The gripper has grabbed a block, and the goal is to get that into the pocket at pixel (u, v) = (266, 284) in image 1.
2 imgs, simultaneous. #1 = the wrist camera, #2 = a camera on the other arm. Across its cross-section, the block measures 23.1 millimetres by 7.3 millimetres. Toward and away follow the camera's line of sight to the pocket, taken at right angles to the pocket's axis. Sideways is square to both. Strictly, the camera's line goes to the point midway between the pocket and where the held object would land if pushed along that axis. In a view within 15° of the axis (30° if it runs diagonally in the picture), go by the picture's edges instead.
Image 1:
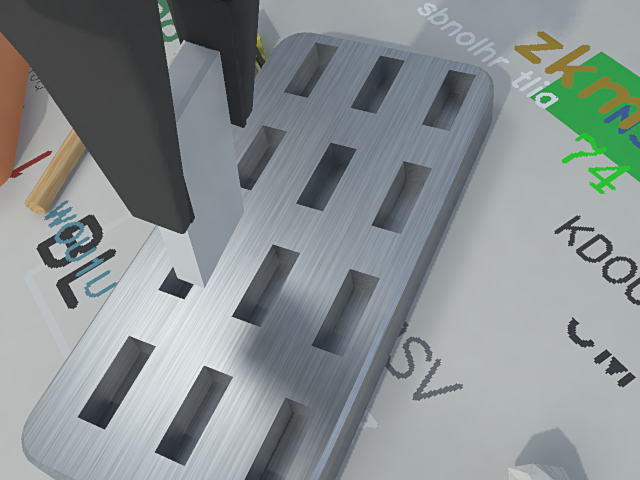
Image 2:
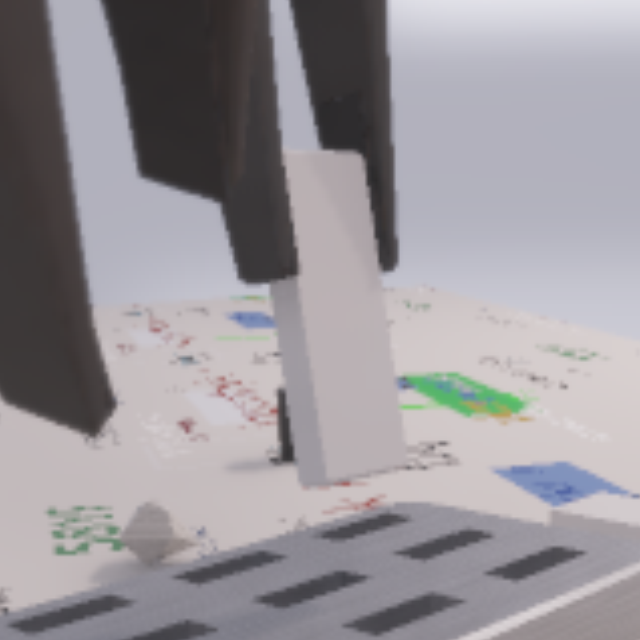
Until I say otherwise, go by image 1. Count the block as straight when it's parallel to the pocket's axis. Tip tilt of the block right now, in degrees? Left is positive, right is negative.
+6°

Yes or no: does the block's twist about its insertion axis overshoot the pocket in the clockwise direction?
No

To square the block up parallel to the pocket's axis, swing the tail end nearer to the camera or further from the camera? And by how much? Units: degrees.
10° further

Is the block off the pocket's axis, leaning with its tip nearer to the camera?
no

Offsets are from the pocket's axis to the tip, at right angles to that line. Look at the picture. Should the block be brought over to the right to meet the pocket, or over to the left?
right

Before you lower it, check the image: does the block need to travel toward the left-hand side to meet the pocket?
No
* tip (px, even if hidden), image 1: [212, 245]
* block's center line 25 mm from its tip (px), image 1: [199, 194]
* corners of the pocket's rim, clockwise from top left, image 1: [272, 244], [300, 253], [260, 327], [231, 316]
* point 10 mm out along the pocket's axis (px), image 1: [258, 264]
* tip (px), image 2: [355, 478]
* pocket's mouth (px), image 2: [312, 588]
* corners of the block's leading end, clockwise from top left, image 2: [307, 488], [381, 472], [402, 470], [328, 486]
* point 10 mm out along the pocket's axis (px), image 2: [310, 538]
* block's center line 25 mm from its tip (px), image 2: [336, 346]
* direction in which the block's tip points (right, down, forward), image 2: [0.15, 0.99, 0.02]
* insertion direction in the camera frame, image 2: [0.03, 0.98, 0.19]
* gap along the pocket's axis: 2.19 cm
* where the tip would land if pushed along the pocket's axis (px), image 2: [359, 590]
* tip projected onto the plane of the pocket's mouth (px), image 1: [233, 289]

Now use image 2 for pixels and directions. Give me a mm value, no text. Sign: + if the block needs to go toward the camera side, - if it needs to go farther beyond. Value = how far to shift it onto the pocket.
-2.4

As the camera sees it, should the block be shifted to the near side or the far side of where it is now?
the far side

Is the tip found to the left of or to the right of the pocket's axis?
right

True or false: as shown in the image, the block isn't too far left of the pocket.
True
